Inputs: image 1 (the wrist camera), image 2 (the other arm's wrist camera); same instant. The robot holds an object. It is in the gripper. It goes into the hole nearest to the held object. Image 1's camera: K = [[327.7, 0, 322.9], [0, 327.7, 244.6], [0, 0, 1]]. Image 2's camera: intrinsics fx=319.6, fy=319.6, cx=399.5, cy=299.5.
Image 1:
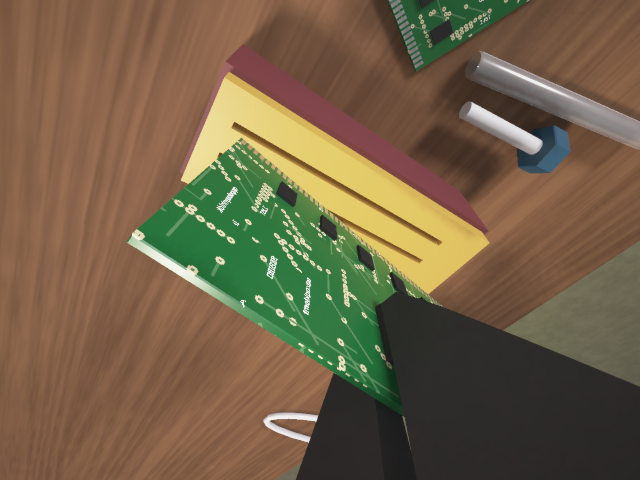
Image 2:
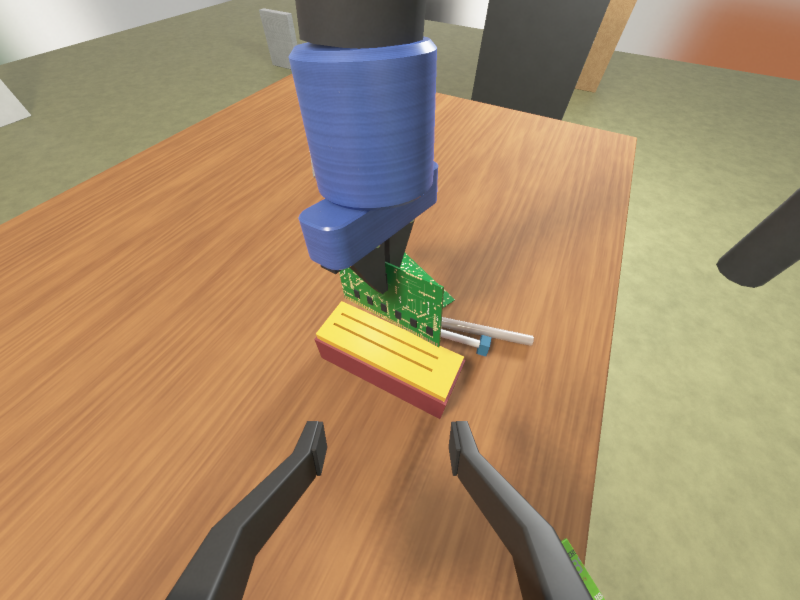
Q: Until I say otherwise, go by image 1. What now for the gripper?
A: Tilt the object's tail end 11 deg further from the camera, pivoting on its leading end. Twist it 9 deg anticlockwise, as seen from its tail end. Shift the object 2 mm nearer to the camera. Then push it straight in.
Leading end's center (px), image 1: (362, 242)
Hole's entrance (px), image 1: (351, 192)
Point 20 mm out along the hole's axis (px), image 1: (358, 223)
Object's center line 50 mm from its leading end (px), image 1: (390, 368)
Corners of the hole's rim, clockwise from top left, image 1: (238, 124), (440, 240), (435, 244), (235, 130)
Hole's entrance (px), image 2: (387, 335)
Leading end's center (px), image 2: (388, 320)
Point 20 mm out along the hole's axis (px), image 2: (387, 322)
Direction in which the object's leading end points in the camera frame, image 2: [0.04, 0.73, 0.69]
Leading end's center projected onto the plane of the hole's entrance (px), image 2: (388, 337)
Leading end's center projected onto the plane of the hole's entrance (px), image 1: (353, 198)
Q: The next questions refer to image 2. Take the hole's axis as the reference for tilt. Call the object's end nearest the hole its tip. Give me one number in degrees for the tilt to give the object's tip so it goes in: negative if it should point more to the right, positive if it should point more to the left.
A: +3°
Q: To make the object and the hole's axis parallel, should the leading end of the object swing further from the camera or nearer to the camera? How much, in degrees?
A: Further, 10 deg
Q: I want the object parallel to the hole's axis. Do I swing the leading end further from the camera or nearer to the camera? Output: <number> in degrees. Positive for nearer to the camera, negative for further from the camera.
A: -10
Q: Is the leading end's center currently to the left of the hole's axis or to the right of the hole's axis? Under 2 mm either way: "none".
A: none
